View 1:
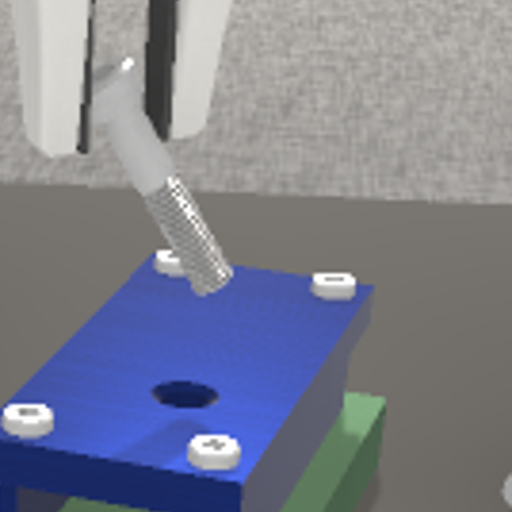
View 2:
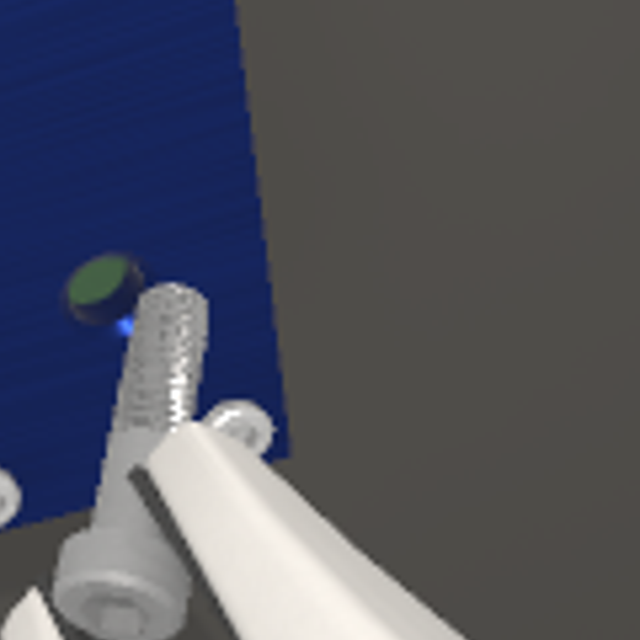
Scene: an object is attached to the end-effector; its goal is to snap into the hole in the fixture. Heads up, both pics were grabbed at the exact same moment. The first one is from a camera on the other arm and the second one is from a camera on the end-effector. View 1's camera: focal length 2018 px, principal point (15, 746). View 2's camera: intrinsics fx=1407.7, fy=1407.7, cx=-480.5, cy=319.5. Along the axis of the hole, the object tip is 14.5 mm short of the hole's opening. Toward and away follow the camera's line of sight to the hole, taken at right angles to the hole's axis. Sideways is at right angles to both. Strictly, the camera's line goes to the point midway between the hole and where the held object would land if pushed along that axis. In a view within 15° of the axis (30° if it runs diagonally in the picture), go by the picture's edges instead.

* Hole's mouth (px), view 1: (184, 394)
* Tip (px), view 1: (214, 282)
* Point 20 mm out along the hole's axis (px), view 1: (195, 254)
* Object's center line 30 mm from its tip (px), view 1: (108, 94)
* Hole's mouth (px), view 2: (110, 296)
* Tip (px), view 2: (173, 306)
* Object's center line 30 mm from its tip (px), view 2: (121, 582)
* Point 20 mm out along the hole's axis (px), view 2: (190, 395)
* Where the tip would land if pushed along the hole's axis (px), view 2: (116, 242)
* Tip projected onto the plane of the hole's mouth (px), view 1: (206, 381)

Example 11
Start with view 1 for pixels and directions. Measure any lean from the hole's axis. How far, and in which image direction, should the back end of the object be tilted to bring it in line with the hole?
32° to the right

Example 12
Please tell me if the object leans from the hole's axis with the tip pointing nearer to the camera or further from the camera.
Further

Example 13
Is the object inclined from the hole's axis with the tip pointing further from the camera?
Yes

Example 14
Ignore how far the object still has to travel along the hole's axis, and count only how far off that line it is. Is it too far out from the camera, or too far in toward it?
Too far out from the camera, 5.2 mm.

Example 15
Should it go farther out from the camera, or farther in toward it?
Farther in toward the camera, 5.2 mm.
